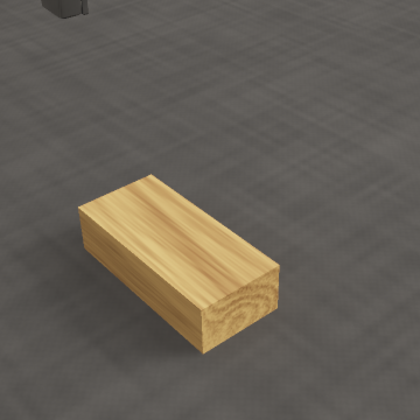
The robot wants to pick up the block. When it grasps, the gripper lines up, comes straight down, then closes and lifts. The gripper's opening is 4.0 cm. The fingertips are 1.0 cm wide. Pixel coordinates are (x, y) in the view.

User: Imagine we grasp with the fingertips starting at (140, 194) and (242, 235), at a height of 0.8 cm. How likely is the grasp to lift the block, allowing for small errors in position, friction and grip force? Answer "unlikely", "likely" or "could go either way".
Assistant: unlikely
